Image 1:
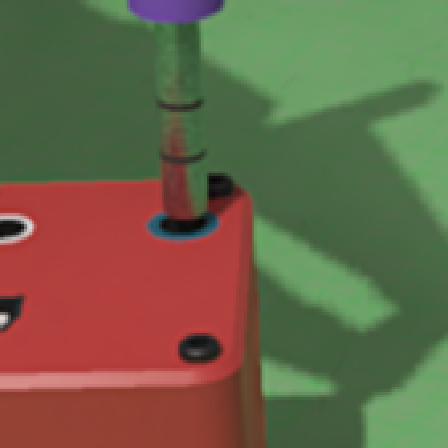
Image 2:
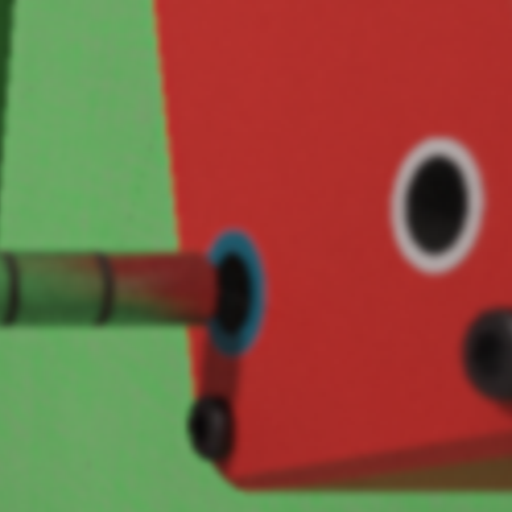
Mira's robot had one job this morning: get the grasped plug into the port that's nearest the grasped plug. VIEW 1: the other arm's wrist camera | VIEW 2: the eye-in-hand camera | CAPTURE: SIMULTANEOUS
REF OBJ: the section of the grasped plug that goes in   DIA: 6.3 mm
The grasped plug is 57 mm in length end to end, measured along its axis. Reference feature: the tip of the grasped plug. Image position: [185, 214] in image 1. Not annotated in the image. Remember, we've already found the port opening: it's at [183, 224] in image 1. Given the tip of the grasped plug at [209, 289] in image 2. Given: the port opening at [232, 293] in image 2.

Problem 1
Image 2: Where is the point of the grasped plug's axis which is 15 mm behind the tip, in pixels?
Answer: [26, 289]
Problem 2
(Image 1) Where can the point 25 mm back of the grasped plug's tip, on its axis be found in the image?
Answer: [177, 41]
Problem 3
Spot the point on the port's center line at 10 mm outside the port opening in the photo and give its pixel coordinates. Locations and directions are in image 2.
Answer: [111, 292]
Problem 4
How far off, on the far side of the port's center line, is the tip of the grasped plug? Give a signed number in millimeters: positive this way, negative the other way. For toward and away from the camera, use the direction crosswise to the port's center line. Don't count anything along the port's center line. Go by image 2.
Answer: 0.5
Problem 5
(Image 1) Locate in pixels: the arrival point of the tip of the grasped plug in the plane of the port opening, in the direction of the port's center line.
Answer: [186, 225]
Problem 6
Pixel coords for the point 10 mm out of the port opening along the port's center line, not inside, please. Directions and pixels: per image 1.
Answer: [178, 157]
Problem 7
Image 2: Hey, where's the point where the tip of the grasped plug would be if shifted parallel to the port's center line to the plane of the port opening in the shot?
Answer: [228, 289]
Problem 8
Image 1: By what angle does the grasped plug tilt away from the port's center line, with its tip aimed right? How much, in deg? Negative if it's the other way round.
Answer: -2
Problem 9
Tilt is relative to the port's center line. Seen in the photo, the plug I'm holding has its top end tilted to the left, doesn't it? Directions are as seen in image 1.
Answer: No
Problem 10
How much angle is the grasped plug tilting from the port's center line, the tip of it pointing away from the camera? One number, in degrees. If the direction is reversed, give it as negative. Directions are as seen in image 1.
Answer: 0
